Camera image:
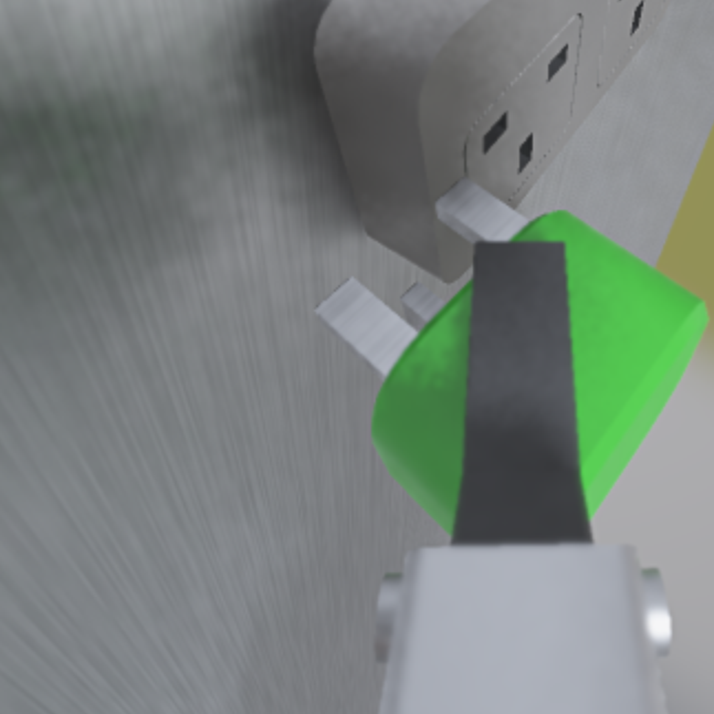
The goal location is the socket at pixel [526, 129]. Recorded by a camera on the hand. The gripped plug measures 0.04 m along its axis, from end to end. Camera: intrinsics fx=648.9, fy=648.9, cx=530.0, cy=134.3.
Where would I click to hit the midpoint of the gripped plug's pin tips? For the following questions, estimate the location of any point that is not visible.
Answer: (404, 277)
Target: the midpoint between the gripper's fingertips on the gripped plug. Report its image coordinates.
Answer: (520, 338)
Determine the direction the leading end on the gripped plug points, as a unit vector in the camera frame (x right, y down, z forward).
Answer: [-0.77, -0.48, 0.42]
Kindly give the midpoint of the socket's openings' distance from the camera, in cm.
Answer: 12.9 cm
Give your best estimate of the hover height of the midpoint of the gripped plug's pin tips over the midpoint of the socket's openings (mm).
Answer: 3 mm
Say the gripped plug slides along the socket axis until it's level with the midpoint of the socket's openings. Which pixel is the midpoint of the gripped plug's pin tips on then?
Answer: (388, 267)
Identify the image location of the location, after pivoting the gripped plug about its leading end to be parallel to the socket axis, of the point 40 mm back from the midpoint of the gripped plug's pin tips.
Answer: (639, 423)
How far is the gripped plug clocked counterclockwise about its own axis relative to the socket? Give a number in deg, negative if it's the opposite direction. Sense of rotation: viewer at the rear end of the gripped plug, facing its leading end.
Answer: 0.0
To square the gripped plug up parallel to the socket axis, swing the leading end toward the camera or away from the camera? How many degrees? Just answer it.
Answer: toward, 5.0°
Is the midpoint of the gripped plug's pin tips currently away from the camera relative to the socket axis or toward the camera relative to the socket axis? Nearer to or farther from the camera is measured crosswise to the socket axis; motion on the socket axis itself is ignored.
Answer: toward
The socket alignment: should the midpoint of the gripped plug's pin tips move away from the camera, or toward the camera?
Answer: away
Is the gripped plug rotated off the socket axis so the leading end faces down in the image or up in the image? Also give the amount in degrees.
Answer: up, 5.6°
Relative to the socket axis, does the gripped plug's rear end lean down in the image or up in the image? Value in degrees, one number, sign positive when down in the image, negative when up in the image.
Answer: 5.6
